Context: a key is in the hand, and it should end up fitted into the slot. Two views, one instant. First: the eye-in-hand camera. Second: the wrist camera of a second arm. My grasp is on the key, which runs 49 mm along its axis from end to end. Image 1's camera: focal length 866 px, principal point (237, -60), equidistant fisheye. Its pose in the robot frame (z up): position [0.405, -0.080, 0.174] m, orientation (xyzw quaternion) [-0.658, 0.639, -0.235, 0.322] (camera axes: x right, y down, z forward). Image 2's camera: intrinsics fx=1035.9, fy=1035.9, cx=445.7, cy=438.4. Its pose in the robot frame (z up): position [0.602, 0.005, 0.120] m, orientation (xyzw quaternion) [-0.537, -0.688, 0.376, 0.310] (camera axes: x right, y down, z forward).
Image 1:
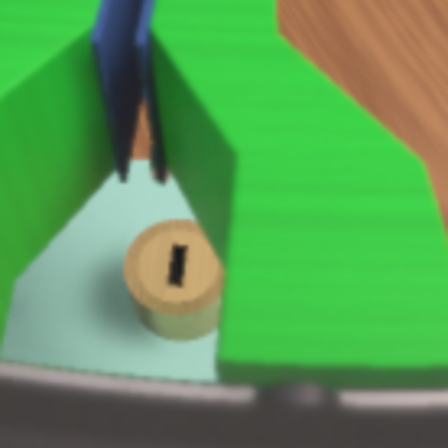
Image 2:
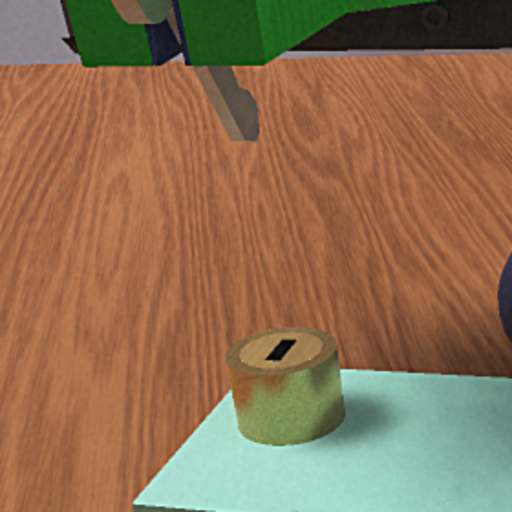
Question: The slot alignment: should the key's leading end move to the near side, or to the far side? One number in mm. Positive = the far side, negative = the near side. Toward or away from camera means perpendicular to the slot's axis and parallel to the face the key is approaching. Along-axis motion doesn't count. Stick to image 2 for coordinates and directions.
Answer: -3
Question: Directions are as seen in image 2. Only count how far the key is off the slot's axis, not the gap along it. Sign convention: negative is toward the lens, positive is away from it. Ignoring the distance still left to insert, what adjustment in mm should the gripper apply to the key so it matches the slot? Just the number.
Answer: -3
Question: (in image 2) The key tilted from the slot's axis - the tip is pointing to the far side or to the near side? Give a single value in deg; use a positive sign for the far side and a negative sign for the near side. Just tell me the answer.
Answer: 30
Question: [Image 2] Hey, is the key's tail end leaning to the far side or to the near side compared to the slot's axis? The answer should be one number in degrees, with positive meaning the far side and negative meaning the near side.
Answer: -30
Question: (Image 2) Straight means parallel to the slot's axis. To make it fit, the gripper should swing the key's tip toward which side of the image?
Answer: Left
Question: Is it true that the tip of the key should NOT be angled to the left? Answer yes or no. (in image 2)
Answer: no
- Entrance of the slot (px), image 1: (177, 265)
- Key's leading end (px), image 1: (161, 178)
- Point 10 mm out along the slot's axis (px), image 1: (172, 238)
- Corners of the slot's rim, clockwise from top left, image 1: (171, 244), (188, 245), (183, 287), (166, 286)
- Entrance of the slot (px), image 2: (281, 350)
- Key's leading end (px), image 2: (251, 136)
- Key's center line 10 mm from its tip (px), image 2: (225, 84)
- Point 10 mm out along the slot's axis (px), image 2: (272, 291)
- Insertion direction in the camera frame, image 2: [0.06, 0.86, 0.51]
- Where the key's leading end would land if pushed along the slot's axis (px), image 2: (283, 342)
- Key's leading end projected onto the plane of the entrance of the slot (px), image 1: (179, 280)
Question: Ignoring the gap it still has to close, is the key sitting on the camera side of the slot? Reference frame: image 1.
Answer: Yes
